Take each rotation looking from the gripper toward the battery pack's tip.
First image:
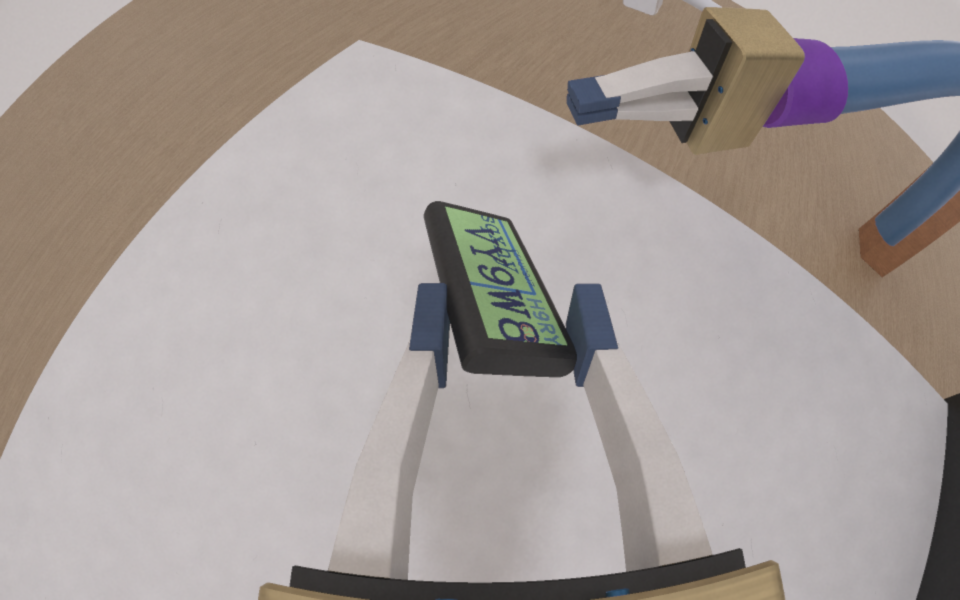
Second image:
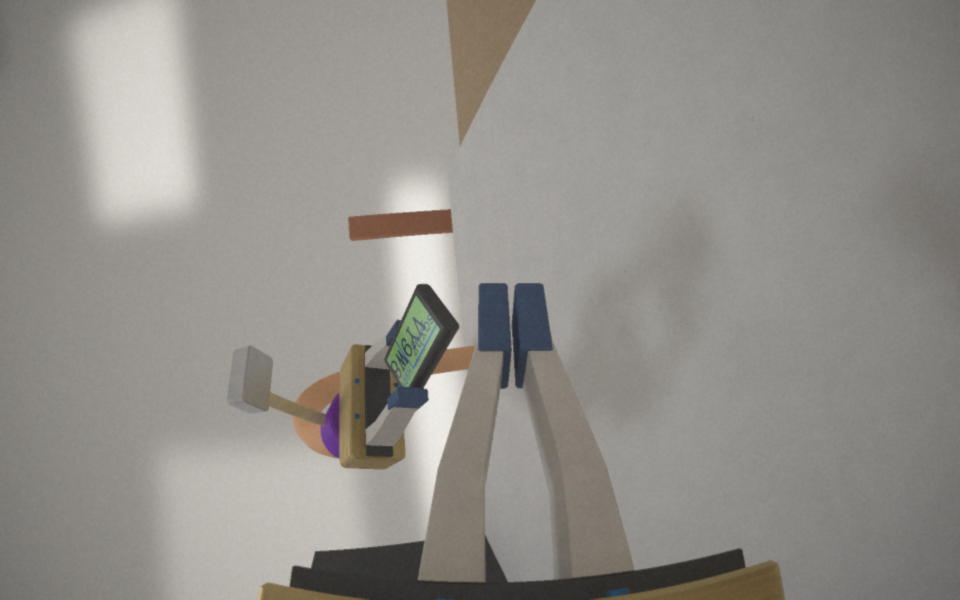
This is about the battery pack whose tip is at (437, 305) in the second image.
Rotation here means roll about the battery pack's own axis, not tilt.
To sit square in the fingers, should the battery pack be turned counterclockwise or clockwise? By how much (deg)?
25° counterclockwise
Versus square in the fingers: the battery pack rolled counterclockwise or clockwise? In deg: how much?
25° clockwise
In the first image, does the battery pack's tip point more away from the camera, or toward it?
away
